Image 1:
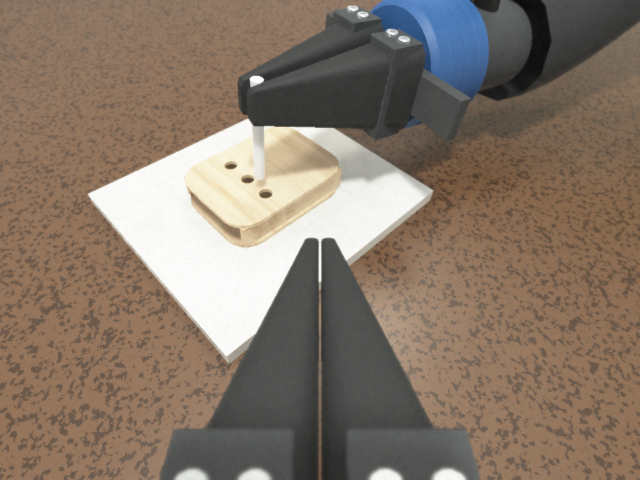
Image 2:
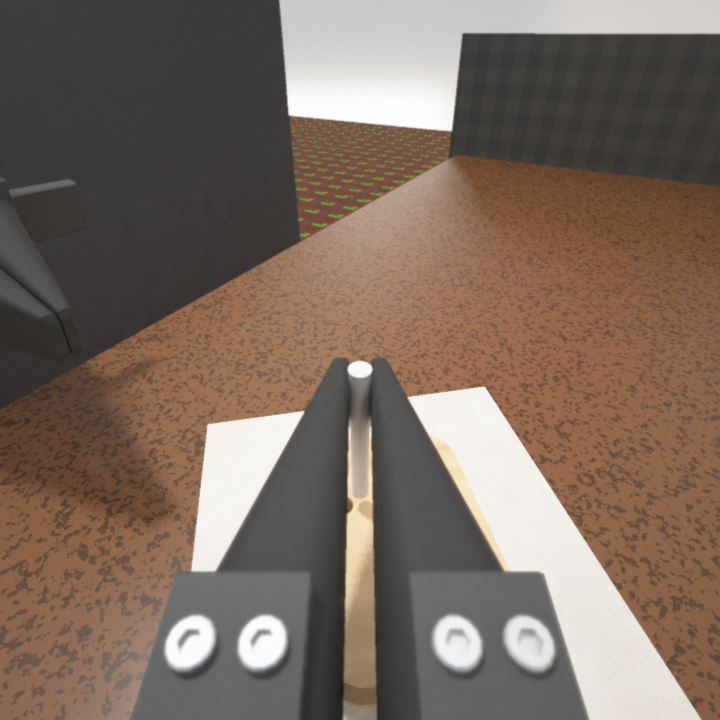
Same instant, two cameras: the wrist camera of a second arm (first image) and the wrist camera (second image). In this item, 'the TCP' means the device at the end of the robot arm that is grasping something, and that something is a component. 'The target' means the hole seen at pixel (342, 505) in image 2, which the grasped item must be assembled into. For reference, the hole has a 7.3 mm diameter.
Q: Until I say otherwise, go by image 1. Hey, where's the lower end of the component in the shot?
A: (259, 176)
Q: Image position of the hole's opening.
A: (265, 193)
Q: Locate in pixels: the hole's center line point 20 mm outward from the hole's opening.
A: (263, 163)
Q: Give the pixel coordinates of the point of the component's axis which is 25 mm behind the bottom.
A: (258, 135)
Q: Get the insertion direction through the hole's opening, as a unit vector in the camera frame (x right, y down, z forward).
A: [-0.04, 0.63, 0.77]
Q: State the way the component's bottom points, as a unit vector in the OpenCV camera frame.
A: [-0.09, 0.66, 0.75]
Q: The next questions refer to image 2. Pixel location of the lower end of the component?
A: (359, 491)
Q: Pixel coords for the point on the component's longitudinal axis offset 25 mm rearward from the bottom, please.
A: (359, 441)
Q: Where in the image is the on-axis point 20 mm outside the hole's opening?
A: (340, 465)
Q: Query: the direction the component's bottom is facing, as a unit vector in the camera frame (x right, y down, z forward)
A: [0.00, 0.76, 0.65]
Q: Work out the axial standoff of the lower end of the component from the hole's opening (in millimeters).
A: 7.5
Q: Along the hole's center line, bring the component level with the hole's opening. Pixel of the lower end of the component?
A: (360, 505)
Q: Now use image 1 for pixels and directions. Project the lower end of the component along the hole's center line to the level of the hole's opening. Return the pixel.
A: (260, 187)
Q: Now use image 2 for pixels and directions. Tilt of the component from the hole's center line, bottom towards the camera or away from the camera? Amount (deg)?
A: 4° away
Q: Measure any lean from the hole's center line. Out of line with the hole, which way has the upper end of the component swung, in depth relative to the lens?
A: Toward the lens
